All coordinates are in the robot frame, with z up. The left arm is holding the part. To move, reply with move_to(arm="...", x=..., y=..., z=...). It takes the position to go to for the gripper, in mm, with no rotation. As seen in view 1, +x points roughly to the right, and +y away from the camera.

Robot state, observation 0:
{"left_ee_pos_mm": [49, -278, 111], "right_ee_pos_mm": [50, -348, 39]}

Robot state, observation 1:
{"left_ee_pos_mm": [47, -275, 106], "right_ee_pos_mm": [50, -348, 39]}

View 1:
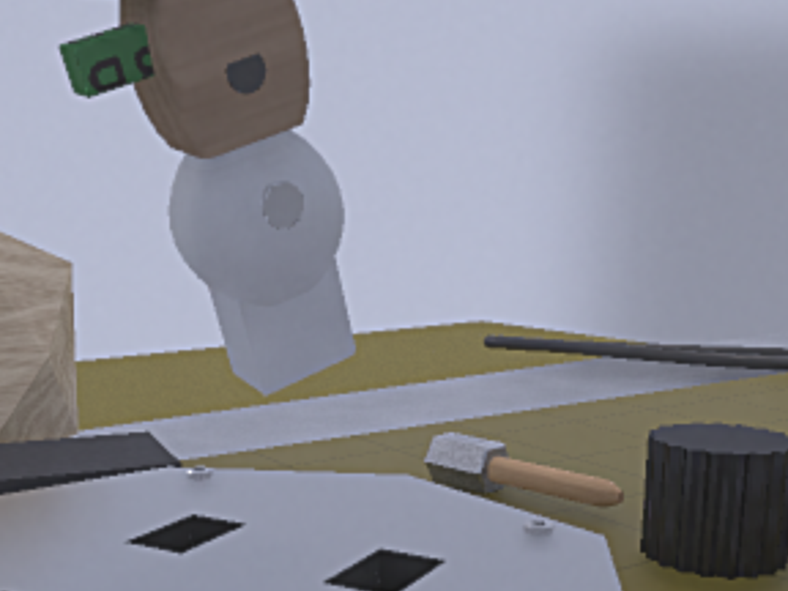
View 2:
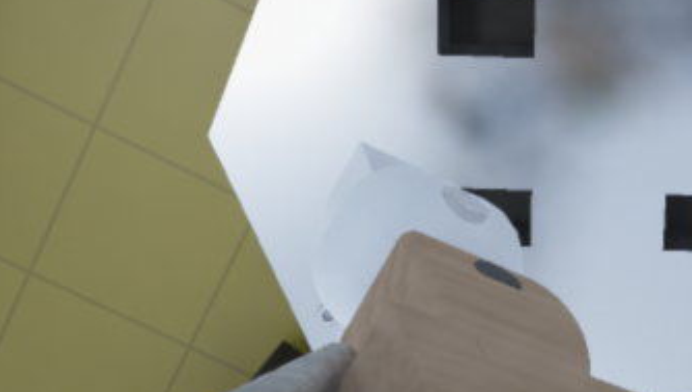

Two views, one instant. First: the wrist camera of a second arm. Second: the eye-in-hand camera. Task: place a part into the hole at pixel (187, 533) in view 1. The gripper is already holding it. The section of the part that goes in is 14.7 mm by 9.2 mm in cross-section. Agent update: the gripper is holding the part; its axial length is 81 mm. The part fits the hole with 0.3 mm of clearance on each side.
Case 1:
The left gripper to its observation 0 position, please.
move_to(arm="left", x=49, y=-278, z=111)
